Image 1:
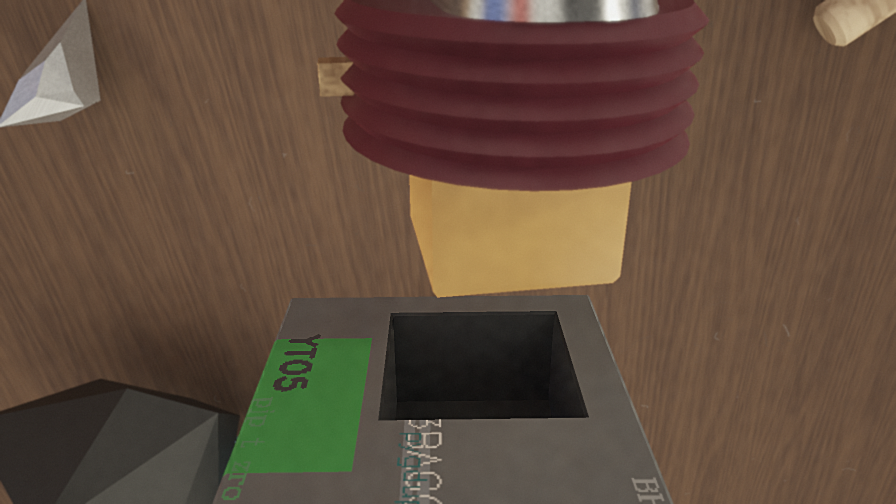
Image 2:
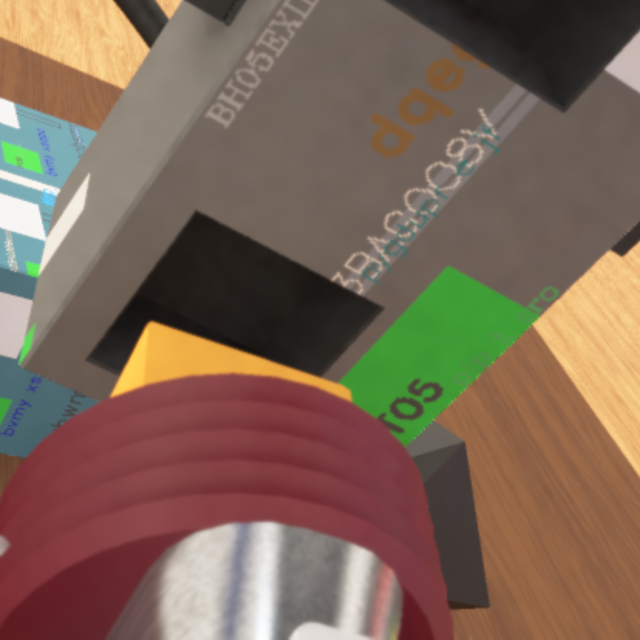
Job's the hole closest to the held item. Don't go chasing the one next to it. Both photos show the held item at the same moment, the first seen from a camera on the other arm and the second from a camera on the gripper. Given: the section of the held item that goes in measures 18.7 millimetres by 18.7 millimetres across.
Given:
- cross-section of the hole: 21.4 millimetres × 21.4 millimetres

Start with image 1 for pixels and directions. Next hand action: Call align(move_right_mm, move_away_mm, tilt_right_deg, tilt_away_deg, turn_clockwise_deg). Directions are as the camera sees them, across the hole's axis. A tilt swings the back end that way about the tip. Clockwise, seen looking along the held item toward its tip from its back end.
align(-2.8, -0.2, 0, 1, 8)
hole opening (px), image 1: [478, 359]
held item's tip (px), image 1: [505, 251]
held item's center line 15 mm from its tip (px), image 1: [510, 116]
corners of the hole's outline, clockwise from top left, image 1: [393, 314], [554, 312], [585, 415], [381, 418]
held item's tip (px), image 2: [207, 423]
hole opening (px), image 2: [232, 334]
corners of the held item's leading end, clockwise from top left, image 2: [152, 321], [341, 385], [256, 512], [80, 459]
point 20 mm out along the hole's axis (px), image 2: [234, 484]
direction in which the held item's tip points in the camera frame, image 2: [0.00, -0.57, 0.82]
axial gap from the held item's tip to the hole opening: 14.2 mm
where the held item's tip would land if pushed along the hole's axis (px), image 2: [208, 323]
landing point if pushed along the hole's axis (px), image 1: [501, 358]
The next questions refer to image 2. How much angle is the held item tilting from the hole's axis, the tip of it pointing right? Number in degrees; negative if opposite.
-0.1
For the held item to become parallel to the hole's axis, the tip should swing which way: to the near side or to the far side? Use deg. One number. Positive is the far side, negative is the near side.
-0.5
